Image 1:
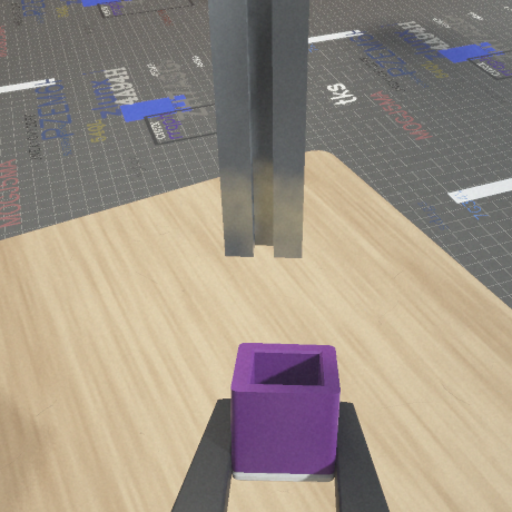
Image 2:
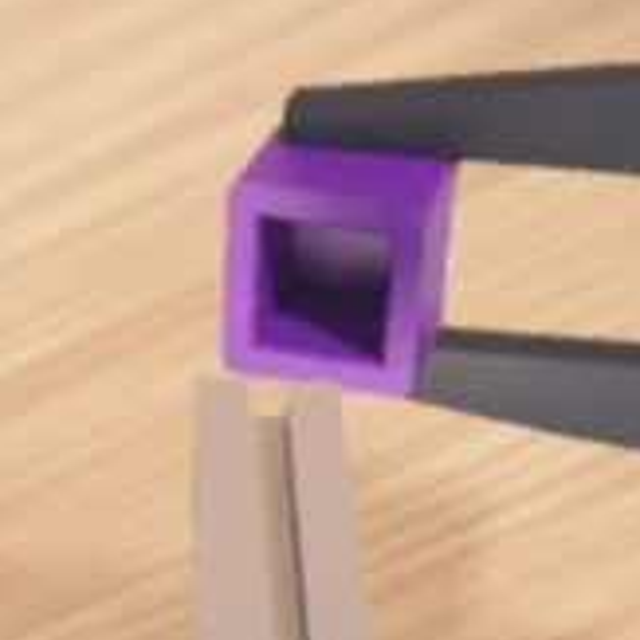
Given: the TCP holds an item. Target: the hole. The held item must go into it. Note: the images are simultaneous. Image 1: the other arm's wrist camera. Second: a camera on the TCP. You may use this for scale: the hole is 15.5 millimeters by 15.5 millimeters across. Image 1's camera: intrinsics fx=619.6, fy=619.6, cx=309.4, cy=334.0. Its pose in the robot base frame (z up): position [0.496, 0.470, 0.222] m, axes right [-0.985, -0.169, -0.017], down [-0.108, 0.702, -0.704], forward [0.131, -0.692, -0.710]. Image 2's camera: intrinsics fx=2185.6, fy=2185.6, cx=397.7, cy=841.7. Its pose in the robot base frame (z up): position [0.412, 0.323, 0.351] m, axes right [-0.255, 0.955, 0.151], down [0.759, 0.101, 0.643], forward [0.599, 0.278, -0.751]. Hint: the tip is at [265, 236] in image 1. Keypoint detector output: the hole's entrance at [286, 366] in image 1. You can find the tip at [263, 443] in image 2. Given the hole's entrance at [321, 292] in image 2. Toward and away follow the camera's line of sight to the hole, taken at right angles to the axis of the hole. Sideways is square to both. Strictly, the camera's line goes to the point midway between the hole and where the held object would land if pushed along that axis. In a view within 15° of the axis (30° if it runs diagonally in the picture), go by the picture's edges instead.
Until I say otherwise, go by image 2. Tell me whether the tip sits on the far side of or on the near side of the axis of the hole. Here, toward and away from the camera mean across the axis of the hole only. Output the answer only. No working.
far side
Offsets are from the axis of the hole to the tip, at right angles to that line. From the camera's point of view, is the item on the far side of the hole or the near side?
The far side
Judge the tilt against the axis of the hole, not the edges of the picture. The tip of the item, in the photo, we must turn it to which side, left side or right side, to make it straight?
right
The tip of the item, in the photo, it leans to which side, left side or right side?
left
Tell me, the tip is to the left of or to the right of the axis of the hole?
right
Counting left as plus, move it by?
3 mm
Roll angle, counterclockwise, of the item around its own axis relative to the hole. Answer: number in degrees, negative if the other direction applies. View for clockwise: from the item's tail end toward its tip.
-0.1
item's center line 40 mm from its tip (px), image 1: [262, 25]
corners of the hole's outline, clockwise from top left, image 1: [254, 350], [319, 352], [321, 384], [249, 382]
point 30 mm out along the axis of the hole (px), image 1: [290, 238]
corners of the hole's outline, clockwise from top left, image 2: [258, 218], [391, 237], [381, 364], [253, 345]
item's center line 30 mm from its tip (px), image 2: [273, 587]
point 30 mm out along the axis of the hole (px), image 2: [258, 396]
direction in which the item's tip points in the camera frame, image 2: [-0.08, -0.60, 0.79]
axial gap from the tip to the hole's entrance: 30 mm
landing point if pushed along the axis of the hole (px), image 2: [325, 334]
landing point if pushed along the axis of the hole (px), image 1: [263, 367]
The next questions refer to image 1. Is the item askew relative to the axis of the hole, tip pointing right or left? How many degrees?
right, 1.1°
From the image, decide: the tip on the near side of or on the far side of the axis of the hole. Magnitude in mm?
near side, 1 mm
